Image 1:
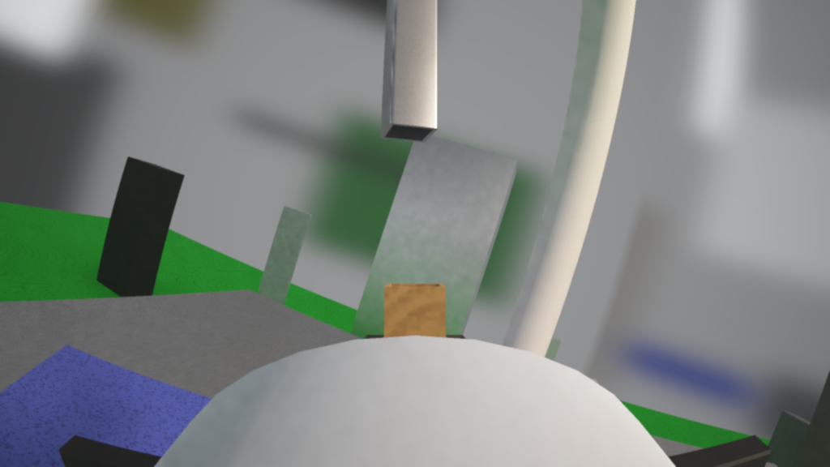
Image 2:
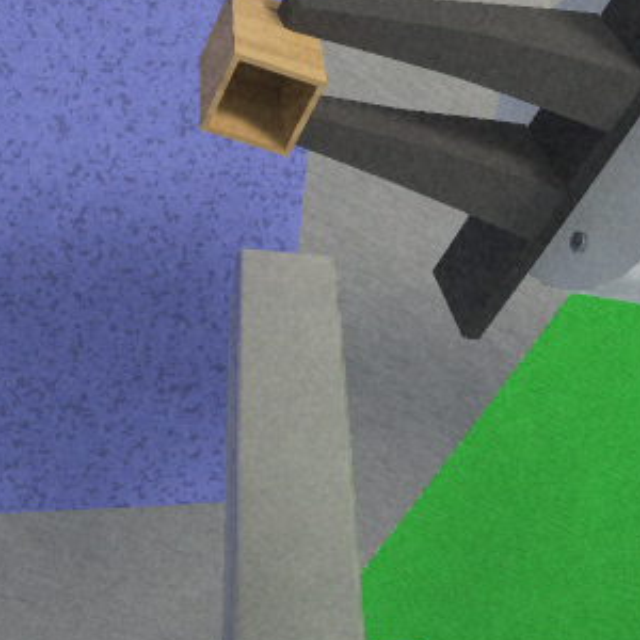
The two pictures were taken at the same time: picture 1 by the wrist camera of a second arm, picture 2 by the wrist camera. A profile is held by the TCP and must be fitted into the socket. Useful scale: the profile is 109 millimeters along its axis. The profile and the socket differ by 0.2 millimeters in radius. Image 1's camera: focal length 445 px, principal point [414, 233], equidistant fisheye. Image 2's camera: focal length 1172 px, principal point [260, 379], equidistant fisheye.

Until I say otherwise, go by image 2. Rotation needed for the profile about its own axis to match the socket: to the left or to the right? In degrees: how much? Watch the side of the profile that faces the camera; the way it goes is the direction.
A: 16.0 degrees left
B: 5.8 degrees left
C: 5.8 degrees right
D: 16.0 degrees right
D
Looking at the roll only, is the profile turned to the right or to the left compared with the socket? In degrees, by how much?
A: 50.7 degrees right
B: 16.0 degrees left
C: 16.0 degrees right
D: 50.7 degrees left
B
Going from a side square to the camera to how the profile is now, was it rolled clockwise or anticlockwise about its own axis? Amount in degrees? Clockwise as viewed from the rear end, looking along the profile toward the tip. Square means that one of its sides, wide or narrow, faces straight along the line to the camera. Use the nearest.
Clockwise, 8.2 degrees
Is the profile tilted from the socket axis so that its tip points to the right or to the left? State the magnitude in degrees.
Right, 2.0 degrees
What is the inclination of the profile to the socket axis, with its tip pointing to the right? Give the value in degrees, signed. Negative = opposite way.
2.0
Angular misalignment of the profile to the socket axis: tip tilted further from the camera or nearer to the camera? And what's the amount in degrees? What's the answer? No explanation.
Further, 2.1 degrees
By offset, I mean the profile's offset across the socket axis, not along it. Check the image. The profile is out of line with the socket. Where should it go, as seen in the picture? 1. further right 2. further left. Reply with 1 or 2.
2
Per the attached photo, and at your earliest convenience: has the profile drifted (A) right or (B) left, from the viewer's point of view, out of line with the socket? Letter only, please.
A
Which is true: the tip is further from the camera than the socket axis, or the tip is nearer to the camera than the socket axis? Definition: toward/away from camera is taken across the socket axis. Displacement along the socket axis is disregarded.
Further
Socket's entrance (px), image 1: [415, 285]
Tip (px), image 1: [408, 133]
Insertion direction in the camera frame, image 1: [0.00, 1.00, -0.06]
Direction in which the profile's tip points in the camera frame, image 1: [-0.02, 0.99, -0.10]
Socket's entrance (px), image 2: [262, 106]
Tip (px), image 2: [281, 290]
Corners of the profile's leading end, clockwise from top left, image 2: [237, 248], [337, 256], [322, 330], [228, 322]
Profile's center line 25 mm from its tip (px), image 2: [284, 408]
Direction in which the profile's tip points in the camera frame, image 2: [0.00, -0.70, 0.71]
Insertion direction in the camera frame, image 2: [-0.04, -0.73, 0.69]
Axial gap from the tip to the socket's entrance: 47.2 mm
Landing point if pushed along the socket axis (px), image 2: [267, 118]
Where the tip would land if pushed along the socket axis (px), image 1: [408, 285]
